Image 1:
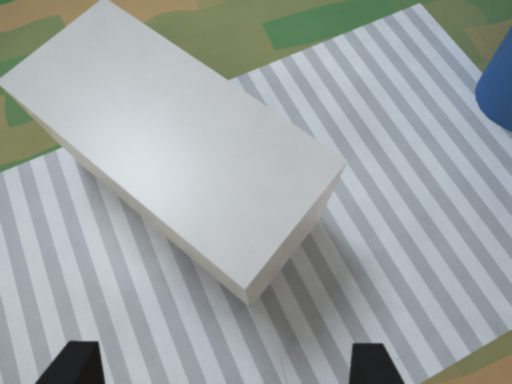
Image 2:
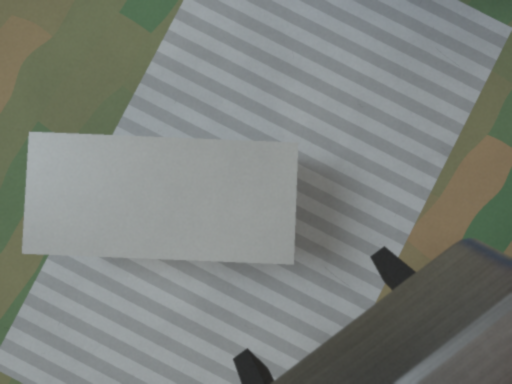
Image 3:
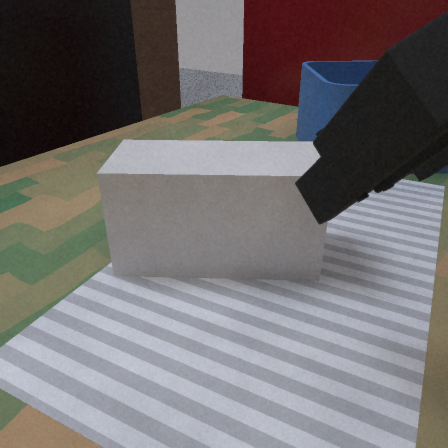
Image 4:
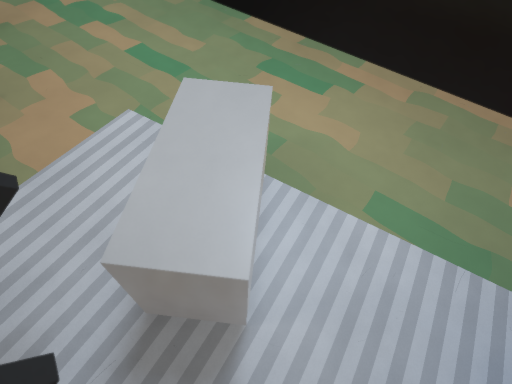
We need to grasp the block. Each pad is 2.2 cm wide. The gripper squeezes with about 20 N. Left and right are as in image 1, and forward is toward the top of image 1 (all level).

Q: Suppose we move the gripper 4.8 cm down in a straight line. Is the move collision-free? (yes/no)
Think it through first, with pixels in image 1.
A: Path of the gripper's tip: (226, 373) to (236, 364)
Height above the table: 8.1 cm to 3.4 cm
Nothing is in the way.
Answer: yes
